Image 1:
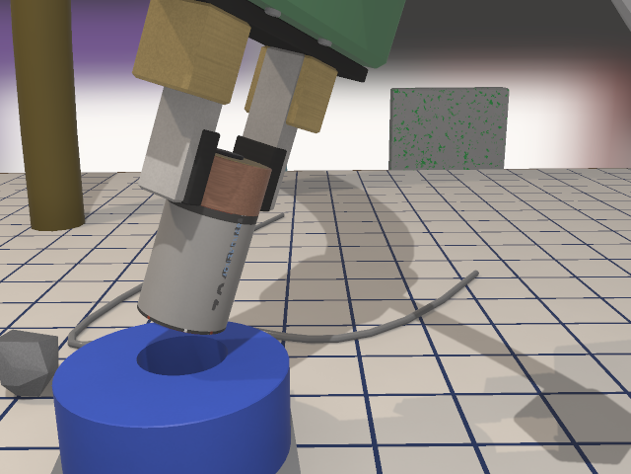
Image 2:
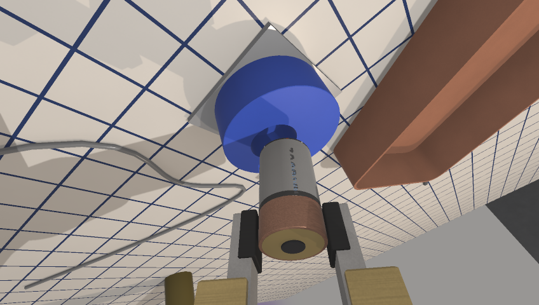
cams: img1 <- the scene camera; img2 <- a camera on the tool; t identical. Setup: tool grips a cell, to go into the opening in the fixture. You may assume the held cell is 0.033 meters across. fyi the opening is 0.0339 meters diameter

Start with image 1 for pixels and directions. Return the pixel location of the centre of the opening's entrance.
(182, 354)
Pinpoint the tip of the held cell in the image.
(181, 316)
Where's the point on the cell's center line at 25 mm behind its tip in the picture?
(200, 252)
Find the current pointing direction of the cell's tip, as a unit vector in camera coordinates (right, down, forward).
[-0.29, 0.95, 0.14]
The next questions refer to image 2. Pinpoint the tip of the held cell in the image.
(285, 156)
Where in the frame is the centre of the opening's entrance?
(274, 142)
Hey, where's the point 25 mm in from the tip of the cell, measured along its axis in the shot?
(287, 186)
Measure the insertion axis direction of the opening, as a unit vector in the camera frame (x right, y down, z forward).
[-0.29, -0.75, 0.59]
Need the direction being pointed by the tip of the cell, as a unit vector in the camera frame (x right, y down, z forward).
[-0.02, -0.68, 0.74]
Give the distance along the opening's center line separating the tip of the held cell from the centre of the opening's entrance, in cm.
1.66 cm
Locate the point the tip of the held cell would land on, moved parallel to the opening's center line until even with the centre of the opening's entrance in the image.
(277, 138)
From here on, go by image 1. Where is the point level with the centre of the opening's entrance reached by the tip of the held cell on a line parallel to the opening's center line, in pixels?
(184, 358)
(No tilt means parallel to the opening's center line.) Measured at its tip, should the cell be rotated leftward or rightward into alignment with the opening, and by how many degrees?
Rightward, 18°
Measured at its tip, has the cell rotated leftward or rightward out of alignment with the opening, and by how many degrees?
Leftward, 18°
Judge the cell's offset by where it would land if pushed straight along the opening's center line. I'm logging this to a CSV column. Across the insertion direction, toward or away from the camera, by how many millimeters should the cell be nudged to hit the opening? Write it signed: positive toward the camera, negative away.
-3.8
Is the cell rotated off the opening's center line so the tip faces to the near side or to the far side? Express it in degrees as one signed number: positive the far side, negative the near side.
-3
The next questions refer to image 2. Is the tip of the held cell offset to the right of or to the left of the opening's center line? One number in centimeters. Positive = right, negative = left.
0.29
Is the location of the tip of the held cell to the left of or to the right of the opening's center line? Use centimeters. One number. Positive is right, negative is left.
0.29
